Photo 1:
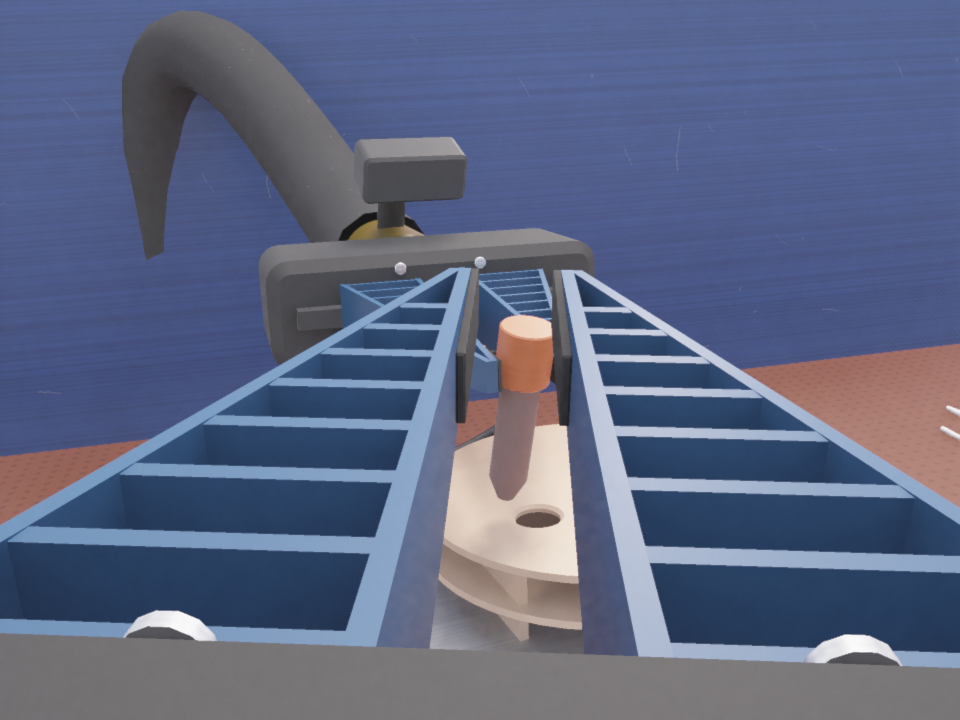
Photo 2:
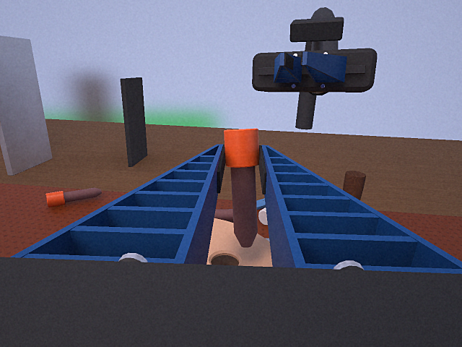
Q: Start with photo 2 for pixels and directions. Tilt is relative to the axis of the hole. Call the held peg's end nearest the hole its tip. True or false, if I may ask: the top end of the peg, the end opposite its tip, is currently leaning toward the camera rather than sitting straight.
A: False
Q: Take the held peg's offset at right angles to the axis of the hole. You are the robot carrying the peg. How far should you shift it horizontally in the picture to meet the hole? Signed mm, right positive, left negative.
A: -11.3 mm
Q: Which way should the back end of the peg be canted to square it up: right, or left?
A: It should be canted right.
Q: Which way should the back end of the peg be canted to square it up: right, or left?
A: It should be canted right.
